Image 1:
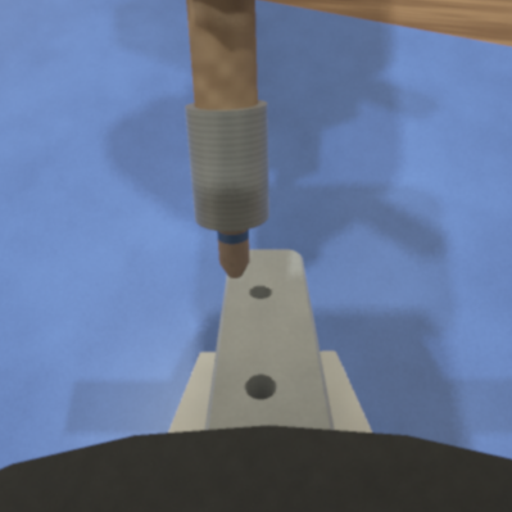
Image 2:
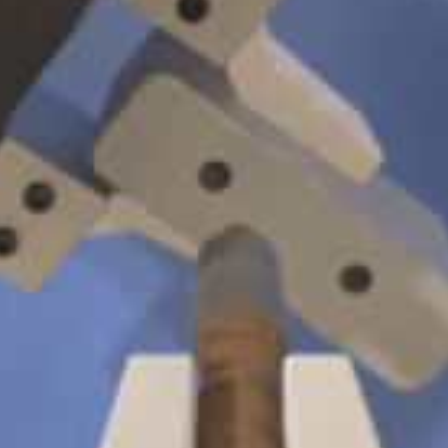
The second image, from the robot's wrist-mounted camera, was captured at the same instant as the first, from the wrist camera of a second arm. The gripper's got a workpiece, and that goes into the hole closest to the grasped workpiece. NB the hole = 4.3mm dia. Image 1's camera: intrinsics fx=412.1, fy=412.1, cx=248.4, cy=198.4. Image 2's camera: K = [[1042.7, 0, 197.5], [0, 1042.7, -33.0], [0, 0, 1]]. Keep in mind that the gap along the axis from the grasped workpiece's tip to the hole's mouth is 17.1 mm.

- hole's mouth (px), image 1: (260, 386)
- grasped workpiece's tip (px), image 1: (235, 274)
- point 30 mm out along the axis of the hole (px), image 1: (254, 179)
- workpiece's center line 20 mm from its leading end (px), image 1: (226, 113)
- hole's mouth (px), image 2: (215, 176)
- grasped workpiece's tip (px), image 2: (237, 231)
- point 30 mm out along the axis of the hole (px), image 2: (210, 307)
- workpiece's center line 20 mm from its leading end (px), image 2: (239, 336)
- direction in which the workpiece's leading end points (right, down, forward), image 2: [0.03, -0.23, 0.97]
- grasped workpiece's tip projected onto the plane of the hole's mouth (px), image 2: (236, 165)
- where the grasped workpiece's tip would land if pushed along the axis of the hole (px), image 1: (240, 379)

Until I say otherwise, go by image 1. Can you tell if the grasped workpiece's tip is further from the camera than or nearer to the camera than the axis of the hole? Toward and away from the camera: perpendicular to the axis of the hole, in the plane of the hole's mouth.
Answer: further

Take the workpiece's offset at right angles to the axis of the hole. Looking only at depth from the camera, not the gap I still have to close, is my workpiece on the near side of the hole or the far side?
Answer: It's on the far side.

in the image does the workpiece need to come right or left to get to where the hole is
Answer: right

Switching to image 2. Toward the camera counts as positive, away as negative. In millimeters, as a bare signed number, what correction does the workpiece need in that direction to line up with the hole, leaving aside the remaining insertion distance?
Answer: -1.5

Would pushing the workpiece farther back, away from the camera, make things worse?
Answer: No
